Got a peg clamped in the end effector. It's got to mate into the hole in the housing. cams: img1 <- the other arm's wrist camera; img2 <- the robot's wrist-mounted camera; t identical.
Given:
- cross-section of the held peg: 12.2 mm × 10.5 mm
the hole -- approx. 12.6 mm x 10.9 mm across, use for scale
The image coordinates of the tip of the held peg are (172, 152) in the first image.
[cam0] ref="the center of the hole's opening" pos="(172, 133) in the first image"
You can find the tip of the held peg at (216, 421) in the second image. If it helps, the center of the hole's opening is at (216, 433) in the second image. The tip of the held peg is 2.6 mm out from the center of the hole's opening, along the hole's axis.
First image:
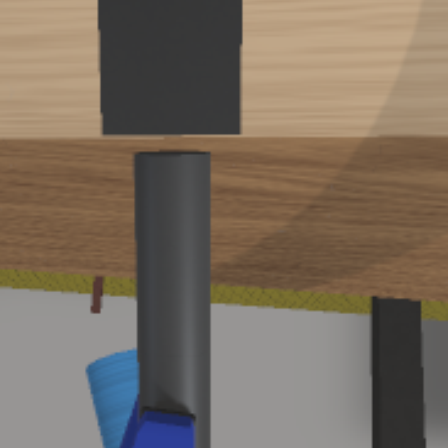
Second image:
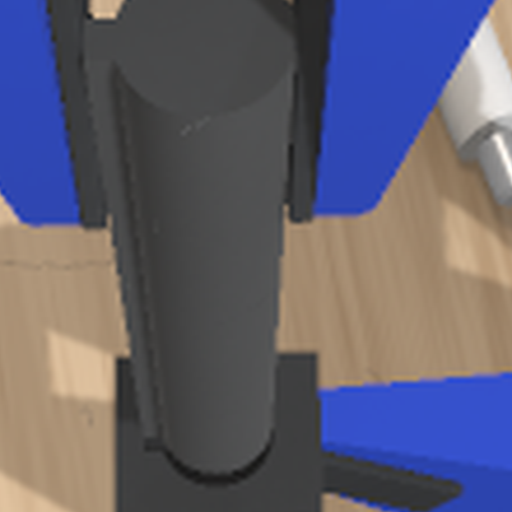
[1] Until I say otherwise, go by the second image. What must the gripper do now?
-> It's lined up and straight, so guide it straight in.

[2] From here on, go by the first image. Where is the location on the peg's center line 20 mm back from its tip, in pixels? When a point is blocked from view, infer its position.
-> (173, 296)

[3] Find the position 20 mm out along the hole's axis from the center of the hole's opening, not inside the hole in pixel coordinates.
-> (173, 278)

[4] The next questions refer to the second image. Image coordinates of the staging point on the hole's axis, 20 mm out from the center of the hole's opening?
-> (213, 326)

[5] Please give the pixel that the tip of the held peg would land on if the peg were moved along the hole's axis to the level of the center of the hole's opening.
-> (216, 433)

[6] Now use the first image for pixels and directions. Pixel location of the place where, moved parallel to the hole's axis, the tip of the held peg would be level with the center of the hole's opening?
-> (172, 133)
